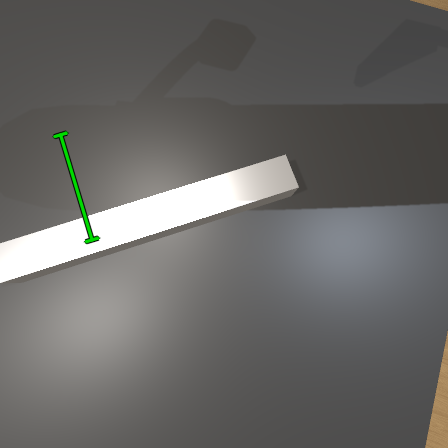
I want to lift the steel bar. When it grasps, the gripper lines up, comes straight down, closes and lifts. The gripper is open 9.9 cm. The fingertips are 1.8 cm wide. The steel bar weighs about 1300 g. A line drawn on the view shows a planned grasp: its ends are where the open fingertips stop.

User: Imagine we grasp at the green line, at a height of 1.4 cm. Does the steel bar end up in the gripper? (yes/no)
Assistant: no
